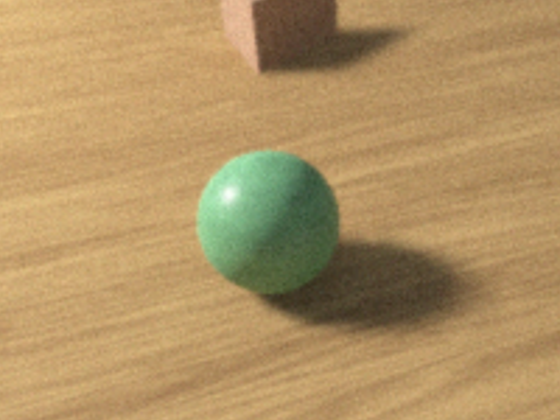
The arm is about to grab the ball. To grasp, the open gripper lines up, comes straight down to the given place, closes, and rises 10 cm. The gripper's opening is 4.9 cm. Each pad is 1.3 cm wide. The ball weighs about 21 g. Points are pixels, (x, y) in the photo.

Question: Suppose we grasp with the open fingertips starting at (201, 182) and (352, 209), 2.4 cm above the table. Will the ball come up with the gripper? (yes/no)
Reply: yes
